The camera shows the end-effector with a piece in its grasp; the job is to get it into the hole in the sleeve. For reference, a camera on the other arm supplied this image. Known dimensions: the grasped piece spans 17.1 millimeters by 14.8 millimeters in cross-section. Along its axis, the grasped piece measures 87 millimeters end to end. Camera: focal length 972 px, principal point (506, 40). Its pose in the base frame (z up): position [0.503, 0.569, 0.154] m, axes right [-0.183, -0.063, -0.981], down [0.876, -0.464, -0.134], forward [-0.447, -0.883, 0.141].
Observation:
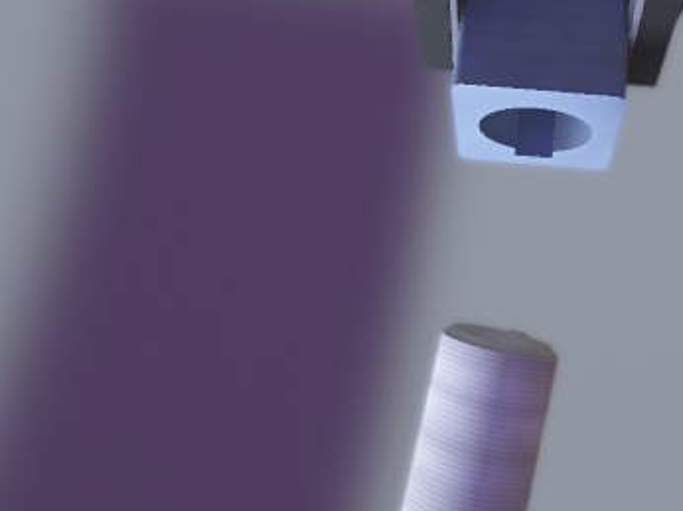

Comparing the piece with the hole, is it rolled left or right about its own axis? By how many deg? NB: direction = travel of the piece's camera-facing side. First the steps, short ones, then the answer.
Across its tip, its midline runs from (454, 323) to (550, 349)
Matched to the hole, that would run from (452, 324) to (551, 347)
So it's rolled about 12° left
Final answer: Left, 12°
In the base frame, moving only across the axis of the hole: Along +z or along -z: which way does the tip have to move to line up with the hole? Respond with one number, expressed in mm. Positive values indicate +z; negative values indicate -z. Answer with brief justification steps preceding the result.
Move right ≈ 2.2 mm, along [-0.10, -0.08, -0.99]
Move farther from the camera ≈ 9.2 mm, along [0.01, -1.00, 0.07]
z: 2.2 × -0.99 + 9.2 × 0.07 = -1.5 mm
Final answer: -1.5
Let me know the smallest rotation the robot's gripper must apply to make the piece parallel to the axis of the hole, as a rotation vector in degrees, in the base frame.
[2, 9, 17]
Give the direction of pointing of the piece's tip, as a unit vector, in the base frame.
[-0.95, 0.29, -0.06]
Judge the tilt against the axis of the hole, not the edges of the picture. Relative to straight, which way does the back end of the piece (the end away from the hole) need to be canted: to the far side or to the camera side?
Camera side
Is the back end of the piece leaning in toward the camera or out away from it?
away
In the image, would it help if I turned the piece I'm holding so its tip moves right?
No
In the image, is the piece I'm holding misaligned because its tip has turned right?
Yes
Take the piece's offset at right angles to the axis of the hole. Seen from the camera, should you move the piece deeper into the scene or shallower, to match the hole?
Deeper
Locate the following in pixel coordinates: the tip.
(502, 335)
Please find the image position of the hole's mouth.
(535, 130)
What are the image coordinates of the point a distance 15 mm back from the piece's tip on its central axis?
(475, 460)
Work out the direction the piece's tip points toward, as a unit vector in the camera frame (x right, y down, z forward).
[0.22, -0.96, 0.16]
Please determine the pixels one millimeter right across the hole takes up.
6.8
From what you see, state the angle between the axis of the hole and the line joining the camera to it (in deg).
68°
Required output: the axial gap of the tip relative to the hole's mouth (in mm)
31.4 mm
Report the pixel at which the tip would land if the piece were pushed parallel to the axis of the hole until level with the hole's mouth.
(522, 104)
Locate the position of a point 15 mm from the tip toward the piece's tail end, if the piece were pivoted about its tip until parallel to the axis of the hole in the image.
(490, 467)
